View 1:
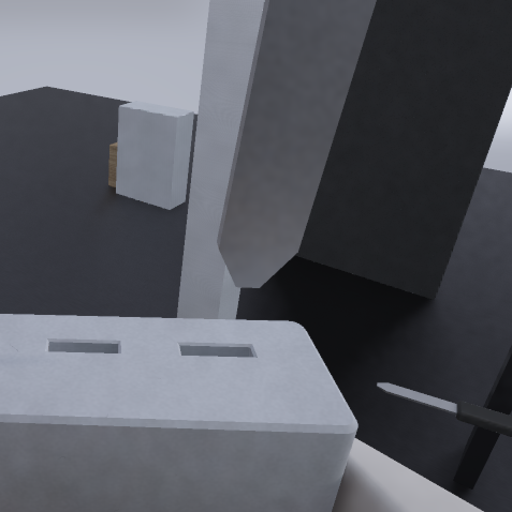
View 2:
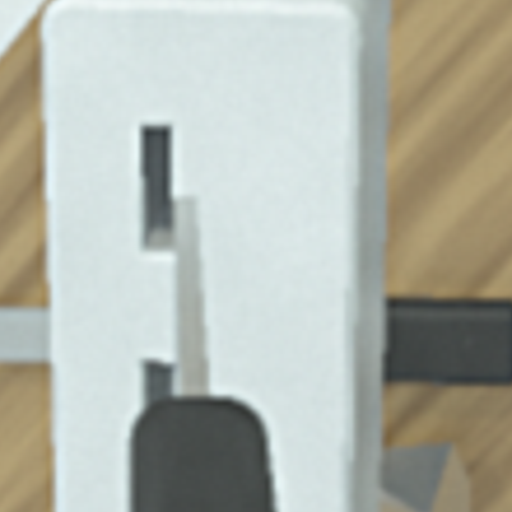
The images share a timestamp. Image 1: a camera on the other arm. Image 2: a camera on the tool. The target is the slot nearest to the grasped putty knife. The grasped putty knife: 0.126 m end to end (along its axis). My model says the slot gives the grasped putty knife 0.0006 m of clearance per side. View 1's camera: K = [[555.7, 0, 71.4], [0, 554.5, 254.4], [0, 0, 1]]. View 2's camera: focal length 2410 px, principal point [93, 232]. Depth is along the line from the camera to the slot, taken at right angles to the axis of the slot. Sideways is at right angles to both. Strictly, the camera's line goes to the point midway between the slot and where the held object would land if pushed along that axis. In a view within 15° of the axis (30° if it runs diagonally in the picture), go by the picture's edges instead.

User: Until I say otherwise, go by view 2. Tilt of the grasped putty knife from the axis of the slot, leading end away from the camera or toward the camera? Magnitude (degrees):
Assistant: Away, 5°
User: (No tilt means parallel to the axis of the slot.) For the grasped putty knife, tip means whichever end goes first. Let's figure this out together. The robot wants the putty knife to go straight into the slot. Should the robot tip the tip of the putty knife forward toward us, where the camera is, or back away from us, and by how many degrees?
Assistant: Forward toward us, 5 degrees.
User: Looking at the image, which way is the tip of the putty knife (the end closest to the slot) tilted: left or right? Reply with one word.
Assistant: left
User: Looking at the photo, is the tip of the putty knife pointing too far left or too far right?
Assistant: It's pointing too far left.
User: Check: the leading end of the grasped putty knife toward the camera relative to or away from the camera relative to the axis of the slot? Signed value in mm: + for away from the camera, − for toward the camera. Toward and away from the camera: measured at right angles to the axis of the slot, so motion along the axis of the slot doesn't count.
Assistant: -4.1
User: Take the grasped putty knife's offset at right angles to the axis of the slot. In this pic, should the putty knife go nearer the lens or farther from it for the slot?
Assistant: Farther
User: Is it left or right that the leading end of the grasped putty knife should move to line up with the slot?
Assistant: Left
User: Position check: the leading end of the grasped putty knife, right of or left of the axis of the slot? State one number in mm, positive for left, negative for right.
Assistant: -4.0
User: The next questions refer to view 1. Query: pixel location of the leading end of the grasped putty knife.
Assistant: [247, 285]
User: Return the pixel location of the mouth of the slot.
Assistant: [216, 349]
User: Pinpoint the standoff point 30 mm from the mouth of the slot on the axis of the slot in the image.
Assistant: [237, 201]
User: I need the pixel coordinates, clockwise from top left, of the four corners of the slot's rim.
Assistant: [179, 343], [250, 345], [254, 355], [181, 353]
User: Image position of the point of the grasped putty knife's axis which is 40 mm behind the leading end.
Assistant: [310, 36]
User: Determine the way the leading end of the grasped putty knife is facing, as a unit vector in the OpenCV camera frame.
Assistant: [-0.01, 0.80, 0.60]
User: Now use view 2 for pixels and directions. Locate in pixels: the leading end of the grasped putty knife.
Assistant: [183, 232]
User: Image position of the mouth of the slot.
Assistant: [156, 191]
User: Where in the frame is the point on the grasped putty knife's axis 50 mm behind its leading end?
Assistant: [195, 456]
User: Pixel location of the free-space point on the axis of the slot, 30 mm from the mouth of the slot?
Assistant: [101, 301]
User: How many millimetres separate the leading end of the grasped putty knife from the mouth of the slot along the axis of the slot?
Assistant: 17.2 mm
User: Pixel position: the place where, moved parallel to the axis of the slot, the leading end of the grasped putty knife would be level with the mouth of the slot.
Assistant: [209, 174]
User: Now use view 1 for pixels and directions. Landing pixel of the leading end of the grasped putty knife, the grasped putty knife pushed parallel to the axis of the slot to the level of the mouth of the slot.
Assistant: [233, 367]
